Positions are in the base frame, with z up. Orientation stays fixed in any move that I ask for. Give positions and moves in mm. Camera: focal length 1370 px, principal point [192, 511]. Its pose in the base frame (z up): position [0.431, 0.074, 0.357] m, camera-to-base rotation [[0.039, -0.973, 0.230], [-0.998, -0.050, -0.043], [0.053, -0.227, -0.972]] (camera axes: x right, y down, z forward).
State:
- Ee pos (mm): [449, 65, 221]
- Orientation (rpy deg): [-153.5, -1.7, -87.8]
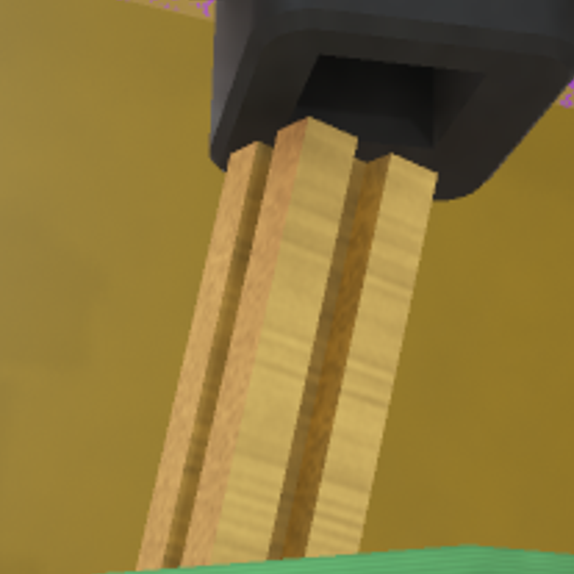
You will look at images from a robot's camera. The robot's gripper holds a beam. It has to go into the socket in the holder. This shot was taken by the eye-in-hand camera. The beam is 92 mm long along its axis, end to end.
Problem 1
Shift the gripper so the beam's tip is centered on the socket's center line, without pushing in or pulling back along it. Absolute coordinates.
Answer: [449, 60, 221]
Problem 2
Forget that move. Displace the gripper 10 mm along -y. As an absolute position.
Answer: [449, 55, 221]
